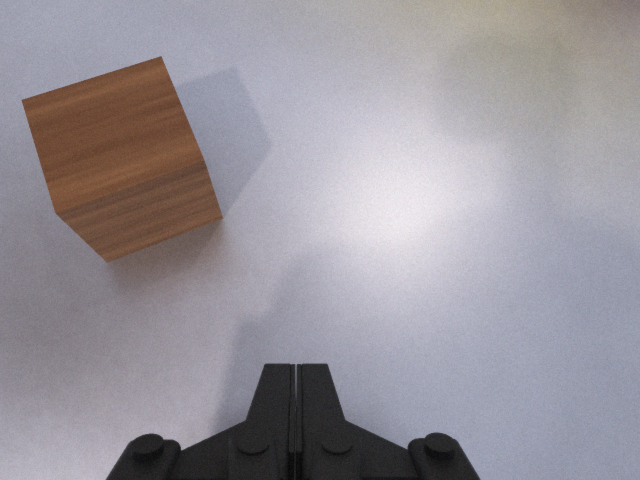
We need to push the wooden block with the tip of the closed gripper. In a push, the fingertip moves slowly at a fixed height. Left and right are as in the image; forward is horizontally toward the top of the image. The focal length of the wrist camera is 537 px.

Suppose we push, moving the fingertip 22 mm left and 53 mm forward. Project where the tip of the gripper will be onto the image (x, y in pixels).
(205, 166)

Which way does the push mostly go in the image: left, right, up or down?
up

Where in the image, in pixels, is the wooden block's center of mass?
(132, 165)

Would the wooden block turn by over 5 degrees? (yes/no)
yes
